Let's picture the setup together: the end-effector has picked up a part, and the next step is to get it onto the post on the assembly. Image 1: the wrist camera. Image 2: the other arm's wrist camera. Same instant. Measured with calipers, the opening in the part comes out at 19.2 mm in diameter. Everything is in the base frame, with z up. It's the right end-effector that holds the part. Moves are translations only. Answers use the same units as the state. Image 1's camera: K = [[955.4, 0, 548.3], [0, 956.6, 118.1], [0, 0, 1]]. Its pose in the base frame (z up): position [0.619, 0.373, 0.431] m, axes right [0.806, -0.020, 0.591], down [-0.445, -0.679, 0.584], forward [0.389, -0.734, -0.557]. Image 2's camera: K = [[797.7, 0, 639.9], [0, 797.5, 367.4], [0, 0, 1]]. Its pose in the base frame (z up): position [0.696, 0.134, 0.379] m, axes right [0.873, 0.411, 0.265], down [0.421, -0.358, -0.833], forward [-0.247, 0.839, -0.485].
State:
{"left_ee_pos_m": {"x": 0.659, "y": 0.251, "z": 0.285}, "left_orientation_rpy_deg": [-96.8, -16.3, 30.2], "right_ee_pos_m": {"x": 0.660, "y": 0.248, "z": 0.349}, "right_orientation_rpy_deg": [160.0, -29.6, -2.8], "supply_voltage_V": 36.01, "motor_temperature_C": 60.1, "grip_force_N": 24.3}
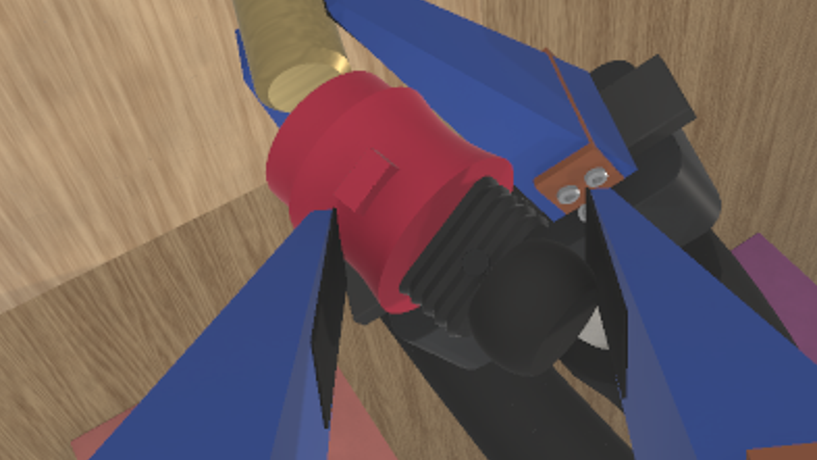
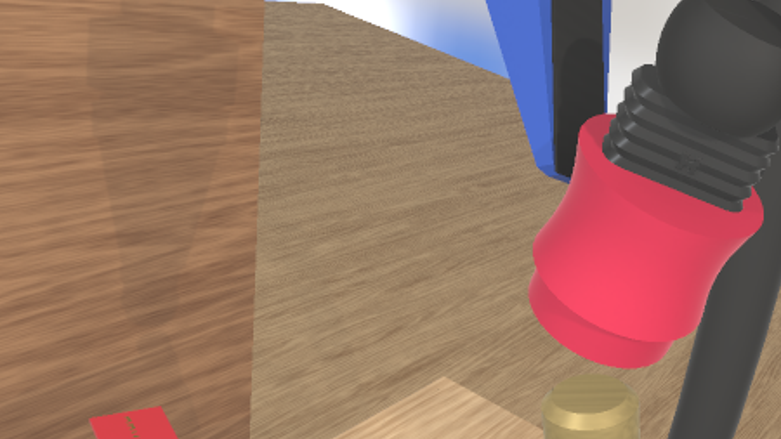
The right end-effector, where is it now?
{"x": 0.660, "y": 0.248, "z": 0.349}
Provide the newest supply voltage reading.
36.01 V
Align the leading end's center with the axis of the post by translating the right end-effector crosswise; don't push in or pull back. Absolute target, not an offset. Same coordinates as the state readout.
{"x": 0.659, "y": 0.244, "z": 0.348}
